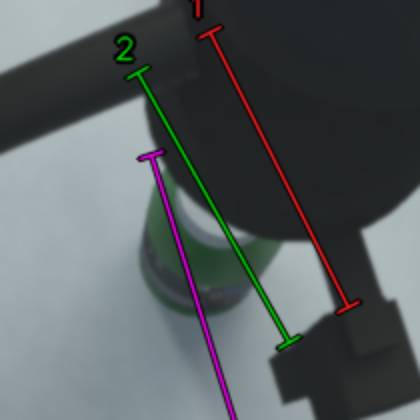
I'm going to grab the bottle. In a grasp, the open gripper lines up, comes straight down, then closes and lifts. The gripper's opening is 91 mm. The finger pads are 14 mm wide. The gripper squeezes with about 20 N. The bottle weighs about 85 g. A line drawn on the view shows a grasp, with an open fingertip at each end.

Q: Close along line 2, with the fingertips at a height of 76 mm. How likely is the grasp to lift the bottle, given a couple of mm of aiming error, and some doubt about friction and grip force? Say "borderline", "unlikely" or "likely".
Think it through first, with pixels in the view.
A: Open fingertips: (137, 72) and (289, 342)
Way in: clear.
The fingers overlap it by 26 mm from their tips.
Width at the pads: 35 mm
Once gripped, the pads press on it about 25° from head-on.
Weight: about 85 g
Center of mass: (211, 230), 2 mm horizontally from the middle of where it's gripped
The pads can hold that.
Answer: likely
